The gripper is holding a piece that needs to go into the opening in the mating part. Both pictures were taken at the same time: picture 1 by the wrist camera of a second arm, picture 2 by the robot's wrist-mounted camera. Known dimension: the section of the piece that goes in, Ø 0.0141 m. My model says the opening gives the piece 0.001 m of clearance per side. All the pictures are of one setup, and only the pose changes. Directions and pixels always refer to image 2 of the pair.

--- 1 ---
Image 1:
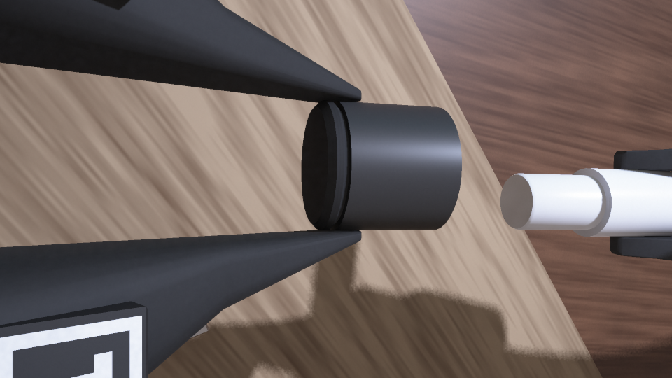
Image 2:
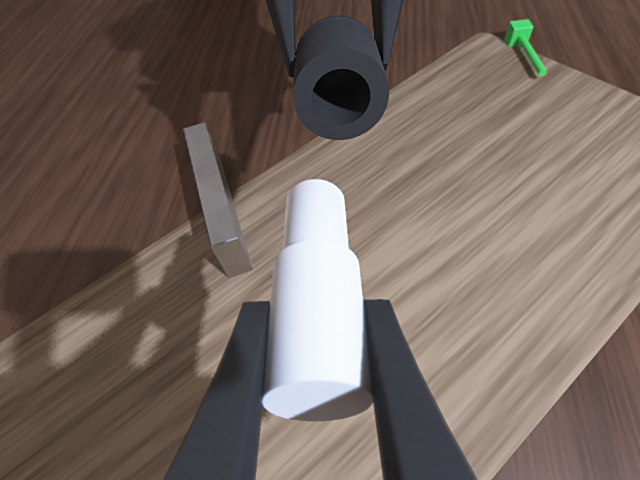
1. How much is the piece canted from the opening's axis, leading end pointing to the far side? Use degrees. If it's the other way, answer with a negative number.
-1.3

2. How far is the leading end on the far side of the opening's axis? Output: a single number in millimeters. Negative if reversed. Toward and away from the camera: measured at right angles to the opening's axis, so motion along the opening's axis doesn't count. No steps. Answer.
11

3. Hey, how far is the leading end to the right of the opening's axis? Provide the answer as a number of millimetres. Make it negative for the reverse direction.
-8

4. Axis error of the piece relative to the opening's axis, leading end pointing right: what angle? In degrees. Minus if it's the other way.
0.2

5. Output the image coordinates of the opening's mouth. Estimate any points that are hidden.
[341, 98]

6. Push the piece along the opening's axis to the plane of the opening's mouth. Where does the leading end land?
[314, 137]

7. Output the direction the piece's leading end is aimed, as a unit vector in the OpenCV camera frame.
[-0.02, -0.74, 0.67]

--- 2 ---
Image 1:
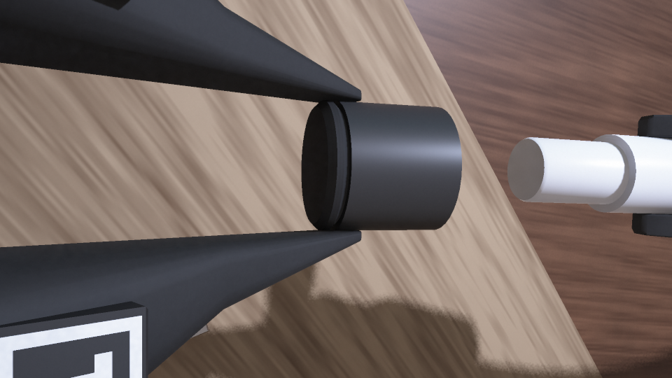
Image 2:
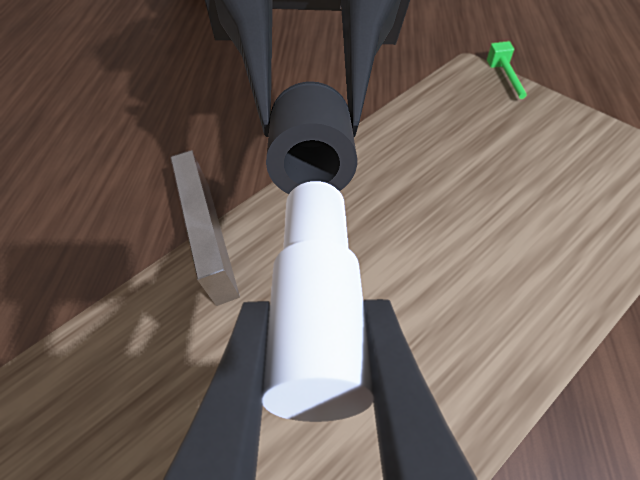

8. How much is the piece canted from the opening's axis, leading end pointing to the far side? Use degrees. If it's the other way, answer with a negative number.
0.0

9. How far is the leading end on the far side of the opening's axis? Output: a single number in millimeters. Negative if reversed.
-3

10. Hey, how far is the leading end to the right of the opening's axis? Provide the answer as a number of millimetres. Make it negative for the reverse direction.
0

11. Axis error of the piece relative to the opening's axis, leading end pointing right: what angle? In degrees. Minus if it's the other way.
1.0

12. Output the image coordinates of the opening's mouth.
[311, 164]

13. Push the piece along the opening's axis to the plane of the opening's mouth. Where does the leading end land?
[313, 155]

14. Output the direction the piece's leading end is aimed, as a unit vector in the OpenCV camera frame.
[-0.02, -0.72, 0.69]

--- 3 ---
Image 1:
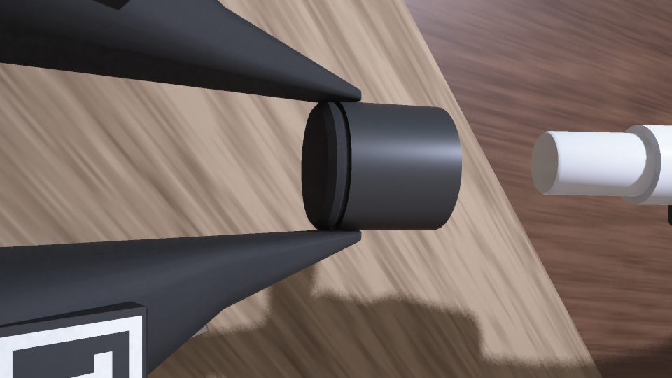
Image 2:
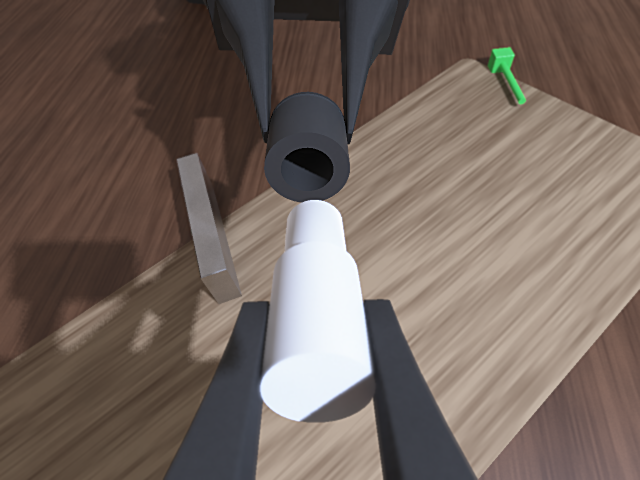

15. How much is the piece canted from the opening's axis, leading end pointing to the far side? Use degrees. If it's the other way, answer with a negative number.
11.5

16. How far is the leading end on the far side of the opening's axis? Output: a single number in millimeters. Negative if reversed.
-3

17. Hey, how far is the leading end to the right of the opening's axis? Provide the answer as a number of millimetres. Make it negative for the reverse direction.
2

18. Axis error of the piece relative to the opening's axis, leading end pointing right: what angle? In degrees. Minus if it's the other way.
-0.1

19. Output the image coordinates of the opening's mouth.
[307, 170]

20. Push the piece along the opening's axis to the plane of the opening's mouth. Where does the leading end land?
[313, 163]

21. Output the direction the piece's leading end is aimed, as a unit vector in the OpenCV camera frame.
[-0.02, -0.57, 0.82]

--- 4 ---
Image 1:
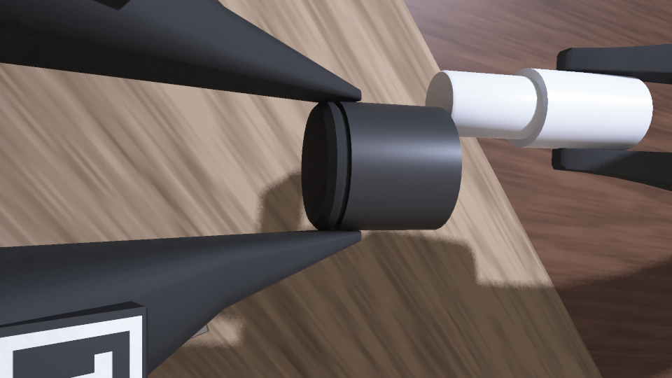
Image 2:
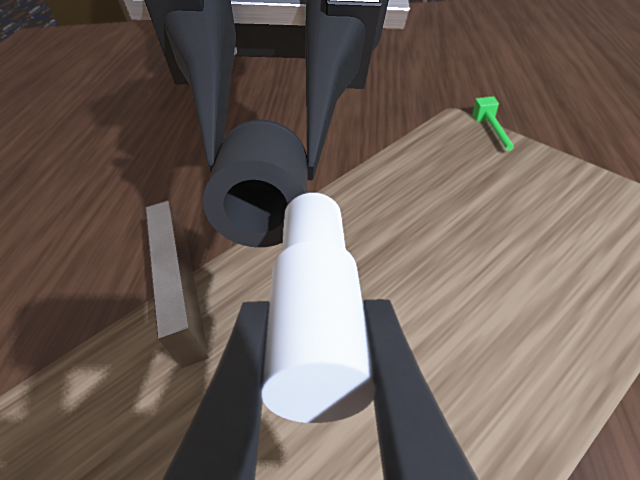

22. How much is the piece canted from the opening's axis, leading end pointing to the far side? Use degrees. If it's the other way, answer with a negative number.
-0.5

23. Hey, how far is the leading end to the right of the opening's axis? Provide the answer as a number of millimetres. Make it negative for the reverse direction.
14

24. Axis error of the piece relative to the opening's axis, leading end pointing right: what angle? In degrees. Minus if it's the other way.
-0.4

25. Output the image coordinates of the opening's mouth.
[256, 207]

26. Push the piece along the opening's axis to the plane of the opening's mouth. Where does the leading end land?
[312, 211]

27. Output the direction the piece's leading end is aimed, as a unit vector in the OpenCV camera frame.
[-0.04, -0.63, 0.78]
